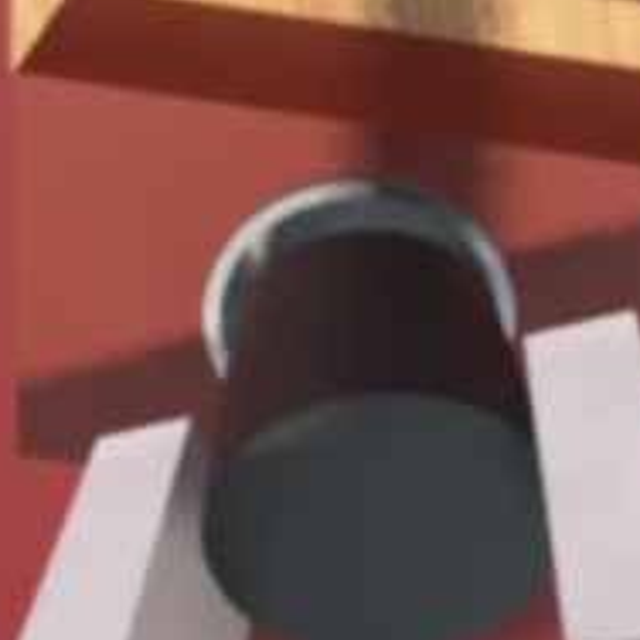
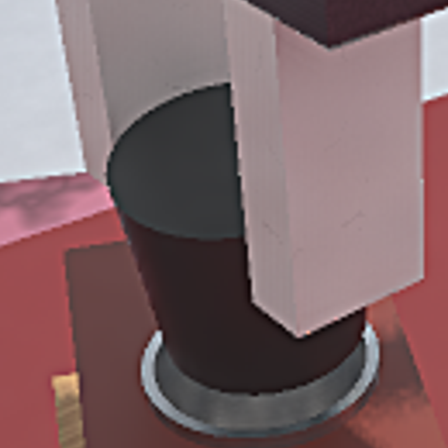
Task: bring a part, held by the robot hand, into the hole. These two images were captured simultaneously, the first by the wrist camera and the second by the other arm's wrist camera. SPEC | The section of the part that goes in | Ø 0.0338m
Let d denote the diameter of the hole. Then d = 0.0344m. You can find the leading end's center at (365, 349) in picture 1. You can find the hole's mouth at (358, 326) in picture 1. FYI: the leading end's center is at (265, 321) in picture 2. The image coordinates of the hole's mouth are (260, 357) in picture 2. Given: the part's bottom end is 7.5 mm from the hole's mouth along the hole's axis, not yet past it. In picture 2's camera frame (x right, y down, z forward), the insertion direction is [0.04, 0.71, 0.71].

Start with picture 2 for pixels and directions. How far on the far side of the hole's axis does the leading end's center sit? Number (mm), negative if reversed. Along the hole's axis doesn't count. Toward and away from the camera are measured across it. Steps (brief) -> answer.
Picture 2: leading end at (265, 321), hole at (260, 357)
Picture 1: leading end at (365, 349), hole at (358, 326)
Let g be the gap along the axis, d the offset away from picture 2's camera, and s the offset to the right in picture 2
s ≈ 1.6 mm
In picture 2 it looks 5.4 mm out along the axis: 0.78 g + 0.63 d = 5.4
In picture 1 it looks 0.9 mm across the axis (right is positive): -0.98 d + 0.22 s = 0.9
Solving: g = 7.4 mm, d = -0.6 mm
Final answer: -0.6
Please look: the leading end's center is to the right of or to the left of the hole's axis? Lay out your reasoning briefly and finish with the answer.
Leading end at (265, 321), hole at (260, 357)
Gap along the axis ≈ 7.5 mm
Pushed straight in, it lands at (270, 358)
Its miss has a component of 9.8 px to the right
Scale that way ≈ 6.26 px/mm
Offset = 9.8 / 6.26 = 1.6 mm
Final answer: right
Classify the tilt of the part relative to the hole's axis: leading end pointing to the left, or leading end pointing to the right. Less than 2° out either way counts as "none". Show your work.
Leading end at (265, 321)
30 mm back along its center line: (234, 165)
If it were straight, that would be at (244, 155)
The difference has a component of 11.0 px to the left
At about 7.08 px/mm, that's 11.0 / 7.08 = 1.6 mm
Its tail end leans asin(1.6 / 30) = 3° that way, so its leading end points to the right
Final answer: right
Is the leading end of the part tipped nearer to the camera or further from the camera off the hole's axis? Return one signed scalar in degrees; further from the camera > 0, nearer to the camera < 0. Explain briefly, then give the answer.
If it were straight, the part would be seen about 52° from end-on
It's seen about 48° from end-on
Its tail end leans 52 - 48 = 4° nearer to the camera, so its leading end points further from the camera
Final answer: +4
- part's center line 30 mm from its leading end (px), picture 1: (382, 526)
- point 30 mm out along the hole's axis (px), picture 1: (355, 475)
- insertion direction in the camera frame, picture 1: [0.04, -0.61, 0.79]
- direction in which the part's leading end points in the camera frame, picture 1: [-0.02, -0.66, 0.75]
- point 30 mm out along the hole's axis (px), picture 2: (238, 198)
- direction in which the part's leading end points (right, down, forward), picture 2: [0.08, 0.64, 0.76]
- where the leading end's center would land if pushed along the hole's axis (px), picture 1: (366, 317)
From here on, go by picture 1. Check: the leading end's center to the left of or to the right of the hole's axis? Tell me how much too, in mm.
right, 1.0 mm
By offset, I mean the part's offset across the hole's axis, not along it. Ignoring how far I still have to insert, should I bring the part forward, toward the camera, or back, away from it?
I should bring it back.
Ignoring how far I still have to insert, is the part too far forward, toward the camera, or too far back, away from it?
It's too far forward.
